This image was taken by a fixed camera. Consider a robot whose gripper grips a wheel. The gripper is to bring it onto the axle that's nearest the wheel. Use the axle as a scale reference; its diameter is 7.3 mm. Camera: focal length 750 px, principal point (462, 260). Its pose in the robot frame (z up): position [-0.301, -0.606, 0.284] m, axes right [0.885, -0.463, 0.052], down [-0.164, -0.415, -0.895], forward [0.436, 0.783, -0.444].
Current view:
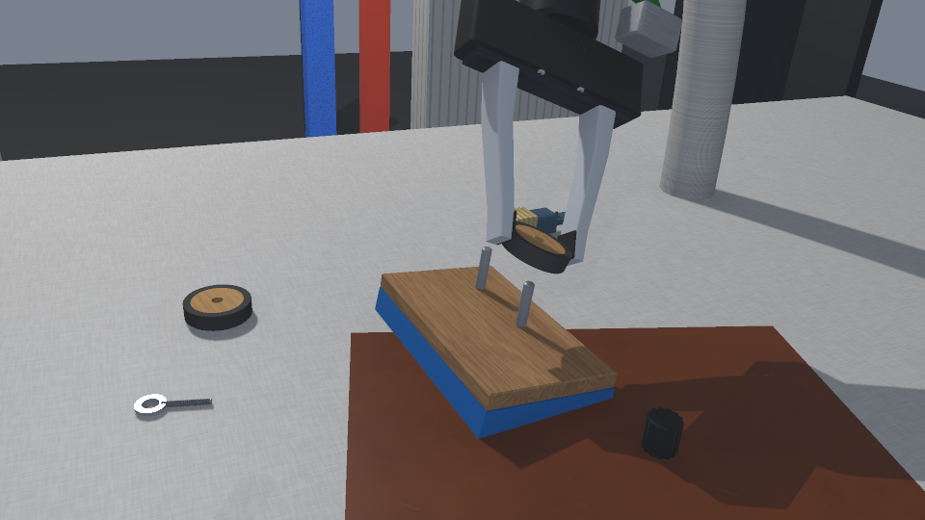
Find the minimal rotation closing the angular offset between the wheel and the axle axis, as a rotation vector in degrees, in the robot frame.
[-6, -15, 1]

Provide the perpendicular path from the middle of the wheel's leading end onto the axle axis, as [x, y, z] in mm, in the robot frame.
[-0.2, -4.0, 0.0]

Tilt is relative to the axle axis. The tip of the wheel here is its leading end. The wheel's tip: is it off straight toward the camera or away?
Toward, by 4°.

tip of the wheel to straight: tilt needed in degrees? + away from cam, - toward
+4°

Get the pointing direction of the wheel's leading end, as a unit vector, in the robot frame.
[-0.37, 0.11, -0.92]

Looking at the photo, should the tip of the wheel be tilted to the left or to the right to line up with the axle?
To the right.

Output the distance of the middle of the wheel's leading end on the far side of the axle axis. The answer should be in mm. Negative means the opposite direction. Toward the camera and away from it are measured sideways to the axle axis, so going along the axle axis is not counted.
3

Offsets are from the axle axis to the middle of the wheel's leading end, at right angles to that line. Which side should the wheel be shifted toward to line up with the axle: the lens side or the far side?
the lens side
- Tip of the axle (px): (529, 282)
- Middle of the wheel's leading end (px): (531, 255)
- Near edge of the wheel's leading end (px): (530, 266)
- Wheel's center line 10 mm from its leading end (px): (538, 241)
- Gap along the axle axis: 18 mm
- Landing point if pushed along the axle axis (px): (526, 279)
